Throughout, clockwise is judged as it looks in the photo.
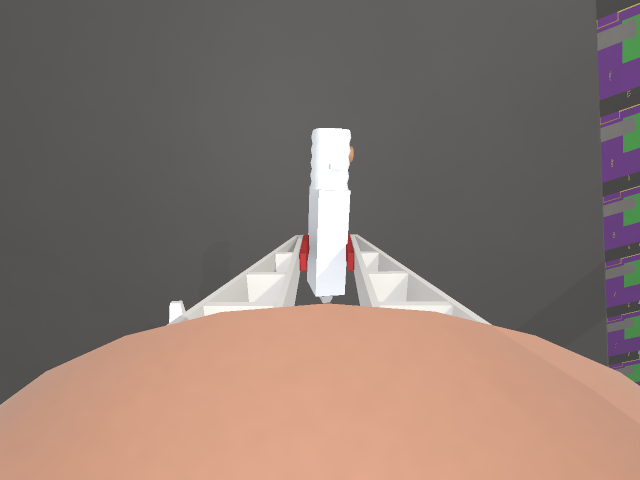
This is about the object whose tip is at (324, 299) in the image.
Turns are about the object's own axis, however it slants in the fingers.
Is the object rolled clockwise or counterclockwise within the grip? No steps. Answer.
counterclockwise
